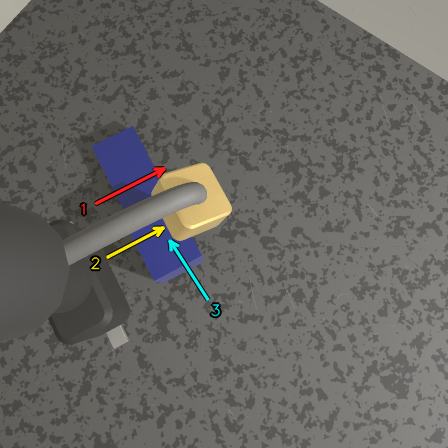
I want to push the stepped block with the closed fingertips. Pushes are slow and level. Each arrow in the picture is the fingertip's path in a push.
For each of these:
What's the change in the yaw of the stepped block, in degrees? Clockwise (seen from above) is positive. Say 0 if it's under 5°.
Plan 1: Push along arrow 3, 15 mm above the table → 0
